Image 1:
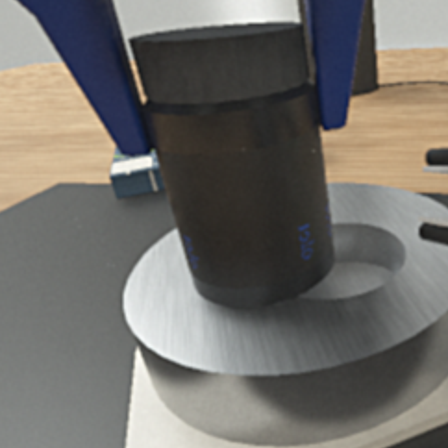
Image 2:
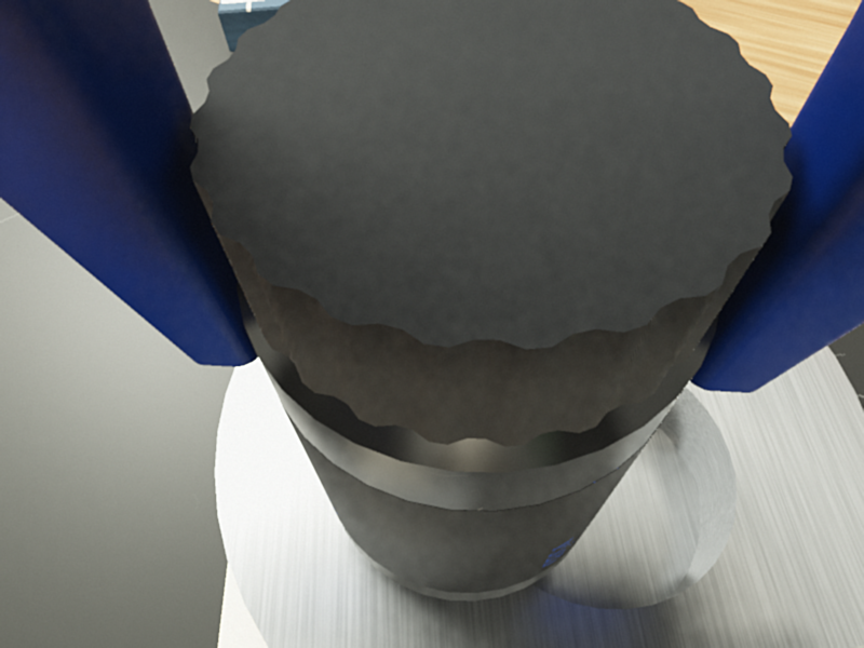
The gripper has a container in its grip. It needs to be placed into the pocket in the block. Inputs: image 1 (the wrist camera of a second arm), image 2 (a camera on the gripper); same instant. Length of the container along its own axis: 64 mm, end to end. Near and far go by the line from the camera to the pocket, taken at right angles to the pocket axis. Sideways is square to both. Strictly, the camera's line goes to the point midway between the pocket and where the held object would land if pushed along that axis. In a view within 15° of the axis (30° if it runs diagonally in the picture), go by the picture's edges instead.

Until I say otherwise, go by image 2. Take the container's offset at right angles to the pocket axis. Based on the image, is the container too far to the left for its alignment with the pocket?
Yes
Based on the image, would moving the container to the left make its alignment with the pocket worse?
Yes
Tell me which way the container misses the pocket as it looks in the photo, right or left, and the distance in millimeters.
Left, 18.6 millimeters
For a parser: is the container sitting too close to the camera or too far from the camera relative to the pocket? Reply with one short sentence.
It is too close to the camera.
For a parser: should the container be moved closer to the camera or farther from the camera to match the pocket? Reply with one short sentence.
It should be moved farther from the camera.
